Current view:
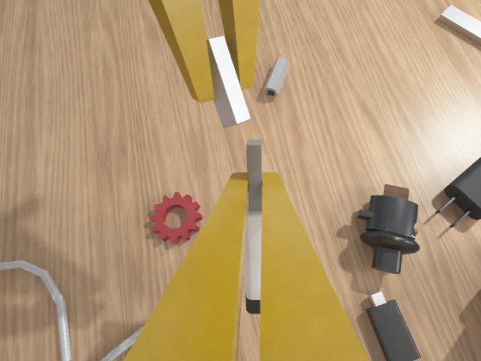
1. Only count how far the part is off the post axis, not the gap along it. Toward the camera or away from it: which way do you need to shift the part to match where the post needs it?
Toward

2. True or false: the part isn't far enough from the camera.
False

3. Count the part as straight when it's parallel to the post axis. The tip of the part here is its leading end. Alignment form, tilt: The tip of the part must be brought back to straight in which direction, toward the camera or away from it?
The tip must be brought back 11.6° away from the camera.

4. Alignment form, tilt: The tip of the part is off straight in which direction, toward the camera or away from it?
The tip is off straight by 11.6° toward the camera.

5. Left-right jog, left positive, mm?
-7 mm

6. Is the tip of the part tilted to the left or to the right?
The tip is tilted to the right.
